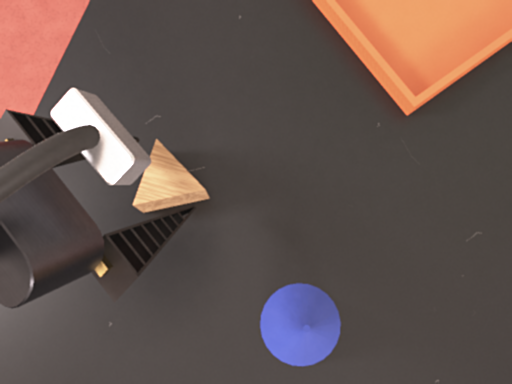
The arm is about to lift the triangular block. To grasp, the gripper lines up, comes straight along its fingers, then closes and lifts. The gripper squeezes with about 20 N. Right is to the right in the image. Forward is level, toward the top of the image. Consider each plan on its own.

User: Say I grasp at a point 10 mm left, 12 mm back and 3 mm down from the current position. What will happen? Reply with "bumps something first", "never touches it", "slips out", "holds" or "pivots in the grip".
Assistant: slips out

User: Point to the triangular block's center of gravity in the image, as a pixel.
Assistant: (168, 182)

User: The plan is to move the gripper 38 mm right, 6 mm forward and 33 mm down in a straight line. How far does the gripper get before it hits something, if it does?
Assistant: About 18 mm
